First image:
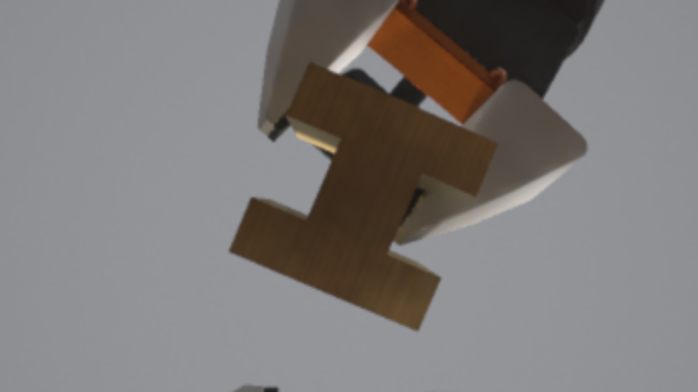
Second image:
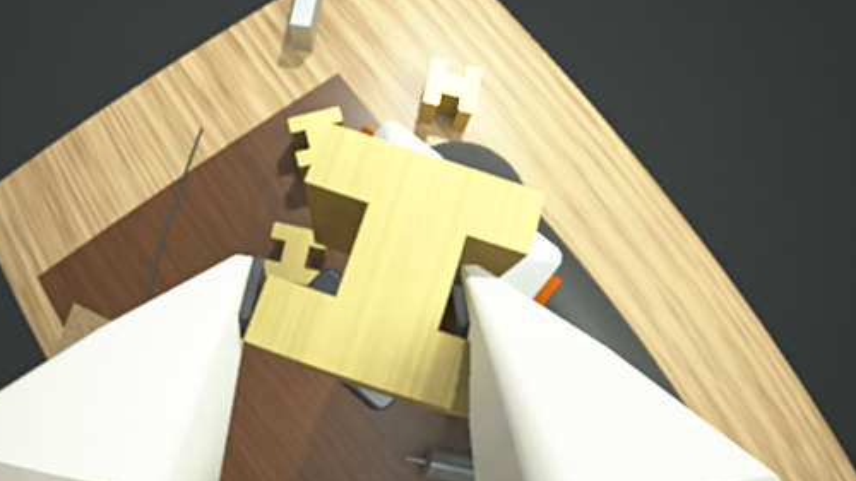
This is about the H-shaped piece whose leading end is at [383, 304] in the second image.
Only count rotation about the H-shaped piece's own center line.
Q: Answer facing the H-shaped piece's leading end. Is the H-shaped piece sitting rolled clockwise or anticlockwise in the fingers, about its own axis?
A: anticlockwise
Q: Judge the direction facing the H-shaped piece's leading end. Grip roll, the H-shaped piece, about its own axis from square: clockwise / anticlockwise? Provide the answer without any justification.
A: anticlockwise
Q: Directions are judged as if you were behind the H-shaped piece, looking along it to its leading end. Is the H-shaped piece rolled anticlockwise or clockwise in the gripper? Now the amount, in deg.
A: clockwise, 17 degrees
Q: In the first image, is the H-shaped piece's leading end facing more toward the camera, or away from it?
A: toward
